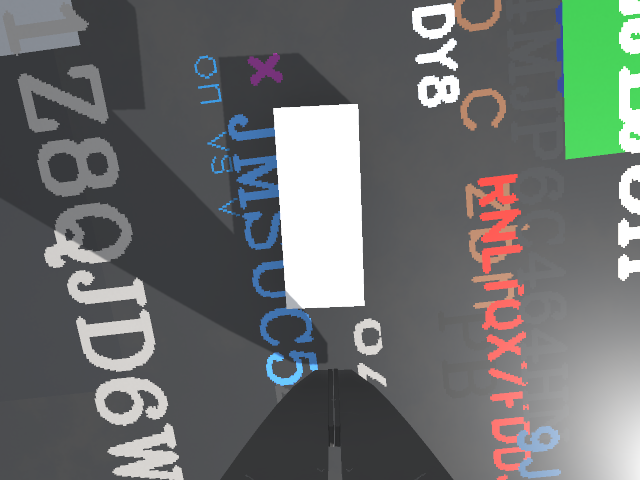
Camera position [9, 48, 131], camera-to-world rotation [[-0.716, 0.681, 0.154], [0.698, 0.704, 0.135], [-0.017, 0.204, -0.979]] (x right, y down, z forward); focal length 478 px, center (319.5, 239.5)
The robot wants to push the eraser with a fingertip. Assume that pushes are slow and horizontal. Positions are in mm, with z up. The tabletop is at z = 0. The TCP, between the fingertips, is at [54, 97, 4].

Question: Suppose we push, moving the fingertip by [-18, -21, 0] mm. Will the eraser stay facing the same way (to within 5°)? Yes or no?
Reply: Yes

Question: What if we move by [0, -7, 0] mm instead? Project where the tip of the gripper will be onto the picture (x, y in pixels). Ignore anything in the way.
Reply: [317, 361]
